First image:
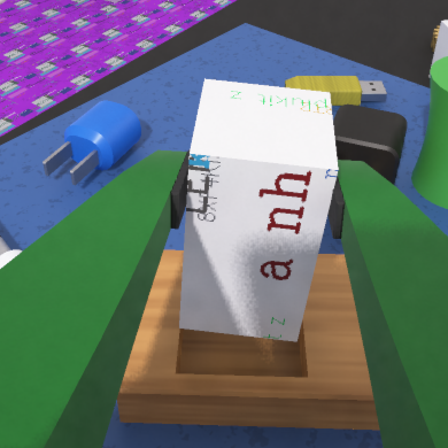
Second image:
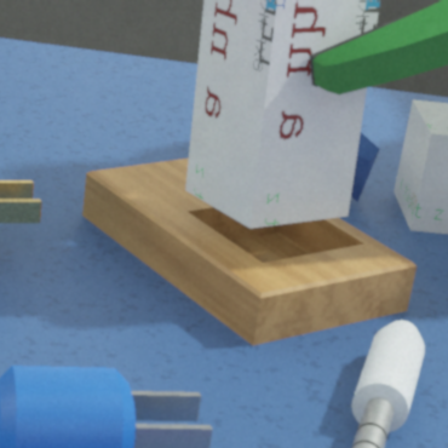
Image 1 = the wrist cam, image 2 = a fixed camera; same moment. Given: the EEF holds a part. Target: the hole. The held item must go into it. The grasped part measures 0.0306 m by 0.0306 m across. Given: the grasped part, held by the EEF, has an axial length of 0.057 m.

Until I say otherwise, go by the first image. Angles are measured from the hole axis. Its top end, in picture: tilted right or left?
right
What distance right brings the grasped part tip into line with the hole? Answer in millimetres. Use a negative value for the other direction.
0.5
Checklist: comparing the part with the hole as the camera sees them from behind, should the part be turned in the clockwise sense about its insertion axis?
No
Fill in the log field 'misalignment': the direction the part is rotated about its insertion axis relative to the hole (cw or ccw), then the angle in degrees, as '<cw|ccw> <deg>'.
cw 3
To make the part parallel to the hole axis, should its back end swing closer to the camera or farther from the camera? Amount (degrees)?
Farther, 1°
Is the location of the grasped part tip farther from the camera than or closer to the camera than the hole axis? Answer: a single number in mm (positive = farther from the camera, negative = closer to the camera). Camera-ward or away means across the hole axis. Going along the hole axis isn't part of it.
4.9
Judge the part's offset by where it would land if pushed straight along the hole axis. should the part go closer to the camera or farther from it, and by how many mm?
closer to the camera, 4.9 mm
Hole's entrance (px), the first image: x=241, y=322
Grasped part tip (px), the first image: x=241, y=289
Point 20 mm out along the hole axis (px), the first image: x=243, y=271
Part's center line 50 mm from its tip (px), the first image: x=262, y=144
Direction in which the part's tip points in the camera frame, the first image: [-0.08, 0.80, 0.60]
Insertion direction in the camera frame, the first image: [-0.01, 0.81, 0.58]
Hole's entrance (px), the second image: x=274, y=227
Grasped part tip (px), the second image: x=265, y=203
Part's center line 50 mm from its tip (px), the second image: x=289, y=11
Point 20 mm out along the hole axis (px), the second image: x=286, y=157
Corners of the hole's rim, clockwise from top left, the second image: x=186, y=211, x=285, y=195, x=364, y=243, x=262, y=263
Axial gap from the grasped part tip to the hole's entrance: 7.9 mm
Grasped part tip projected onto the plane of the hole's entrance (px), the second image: x=261, y=230
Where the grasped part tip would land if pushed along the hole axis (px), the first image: x=240, y=308
